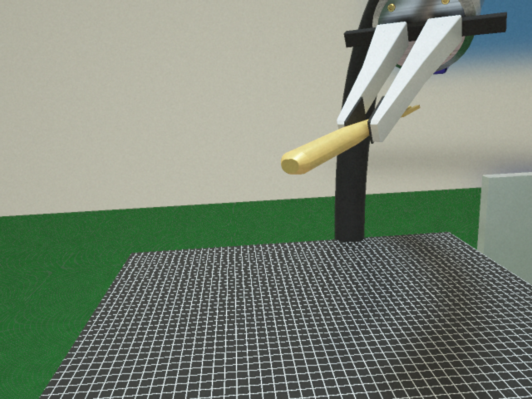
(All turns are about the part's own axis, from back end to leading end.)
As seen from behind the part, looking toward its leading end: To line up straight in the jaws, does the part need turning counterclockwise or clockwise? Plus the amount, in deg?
Counterclockwise, 5°

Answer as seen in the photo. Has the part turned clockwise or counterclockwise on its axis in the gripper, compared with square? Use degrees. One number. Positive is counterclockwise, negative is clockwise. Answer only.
5

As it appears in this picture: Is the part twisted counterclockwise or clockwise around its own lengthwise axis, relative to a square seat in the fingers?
Counterclockwise
